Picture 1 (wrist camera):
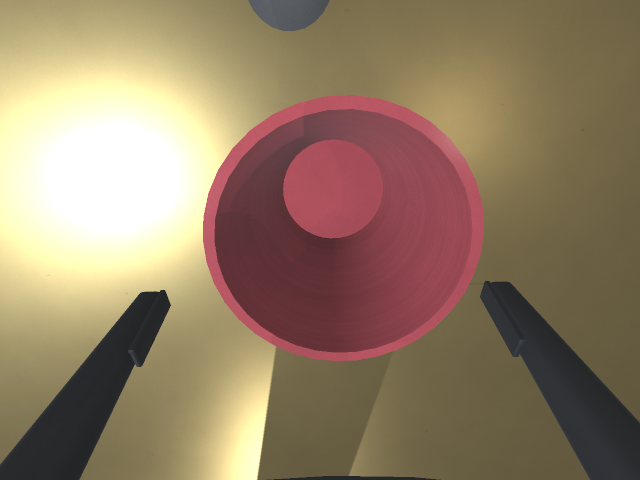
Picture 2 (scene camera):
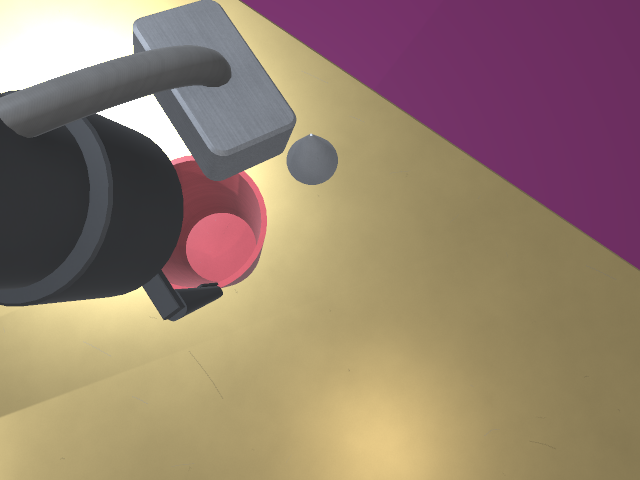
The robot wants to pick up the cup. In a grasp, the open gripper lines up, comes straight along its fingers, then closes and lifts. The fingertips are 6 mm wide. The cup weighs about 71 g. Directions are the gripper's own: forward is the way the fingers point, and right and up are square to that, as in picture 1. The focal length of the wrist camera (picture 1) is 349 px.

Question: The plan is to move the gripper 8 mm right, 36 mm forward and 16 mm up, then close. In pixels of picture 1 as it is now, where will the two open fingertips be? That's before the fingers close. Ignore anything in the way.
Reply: (214, 191) and (476, 183)

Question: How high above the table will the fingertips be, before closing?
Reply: 66 mm

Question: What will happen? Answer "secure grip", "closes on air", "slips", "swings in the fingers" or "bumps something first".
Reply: secure grip

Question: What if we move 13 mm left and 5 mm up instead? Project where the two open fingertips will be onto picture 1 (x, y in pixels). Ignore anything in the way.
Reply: (120, 286) and (440, 277)

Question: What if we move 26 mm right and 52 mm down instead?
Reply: (273, 395) and (518, 389)

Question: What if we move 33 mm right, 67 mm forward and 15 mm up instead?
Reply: (289, 159) and (505, 152)

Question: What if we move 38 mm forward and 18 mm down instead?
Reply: (212, 264) and (435, 258)
